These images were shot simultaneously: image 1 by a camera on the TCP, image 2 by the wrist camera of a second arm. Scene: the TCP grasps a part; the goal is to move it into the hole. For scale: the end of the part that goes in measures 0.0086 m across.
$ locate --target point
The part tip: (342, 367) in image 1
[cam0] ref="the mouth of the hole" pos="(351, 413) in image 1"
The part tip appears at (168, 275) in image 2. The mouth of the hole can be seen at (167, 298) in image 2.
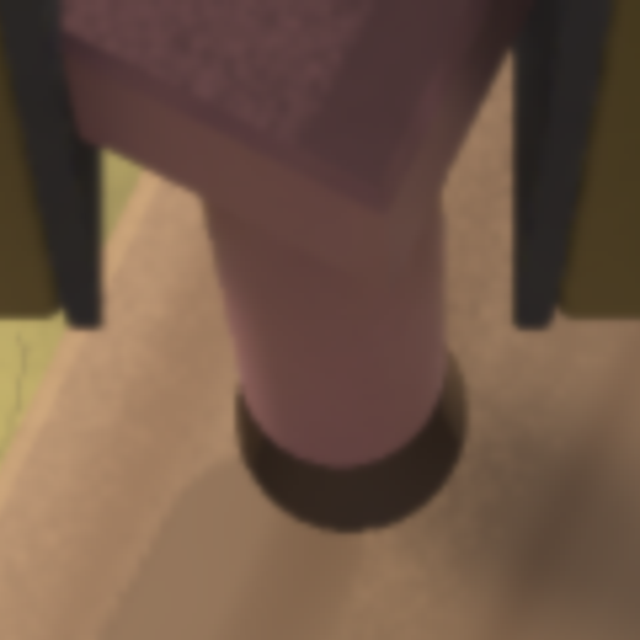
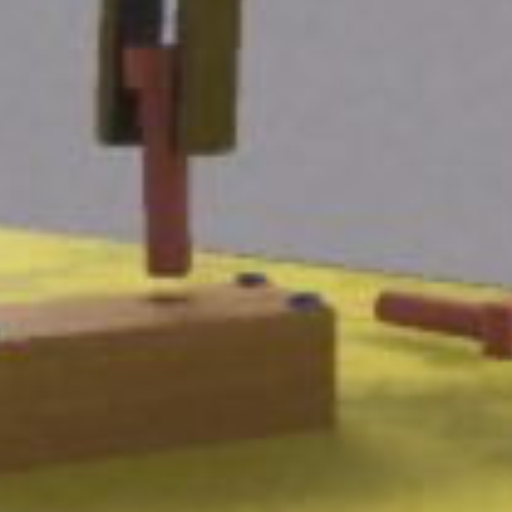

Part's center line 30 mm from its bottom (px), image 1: (312, 99)
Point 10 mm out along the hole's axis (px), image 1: (343, 344)
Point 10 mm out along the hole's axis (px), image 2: (166, 247)
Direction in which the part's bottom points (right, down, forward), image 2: [0.01, 0.99, 0.12]
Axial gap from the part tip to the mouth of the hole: 4.4 mm
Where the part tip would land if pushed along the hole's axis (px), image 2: (169, 298)
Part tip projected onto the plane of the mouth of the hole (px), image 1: (346, 397)
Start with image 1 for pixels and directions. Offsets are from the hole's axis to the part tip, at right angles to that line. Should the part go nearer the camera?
Yes
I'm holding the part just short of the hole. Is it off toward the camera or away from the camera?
It's off away from the camera.
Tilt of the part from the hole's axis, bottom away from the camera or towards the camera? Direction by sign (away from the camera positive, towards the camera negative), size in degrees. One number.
0.0
